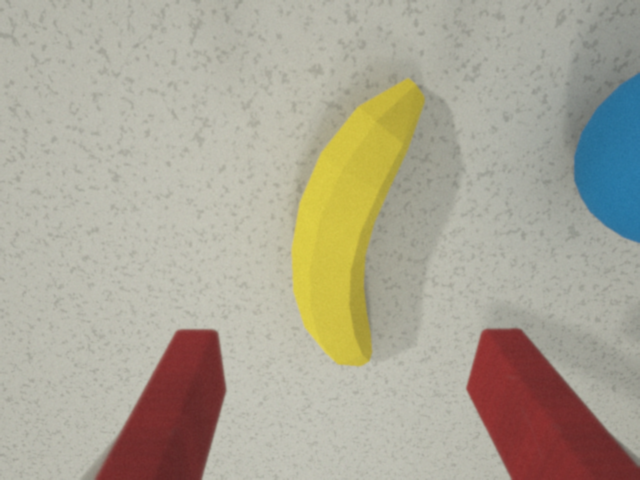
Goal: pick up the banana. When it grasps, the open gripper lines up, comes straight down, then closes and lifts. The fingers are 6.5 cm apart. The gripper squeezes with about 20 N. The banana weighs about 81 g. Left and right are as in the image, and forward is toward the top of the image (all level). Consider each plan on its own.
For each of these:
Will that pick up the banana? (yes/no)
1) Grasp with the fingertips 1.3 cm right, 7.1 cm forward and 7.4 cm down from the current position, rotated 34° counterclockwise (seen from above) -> no
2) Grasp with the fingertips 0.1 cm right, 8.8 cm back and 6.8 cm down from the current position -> no
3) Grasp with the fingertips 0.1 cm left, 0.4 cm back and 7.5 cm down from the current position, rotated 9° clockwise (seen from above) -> yes
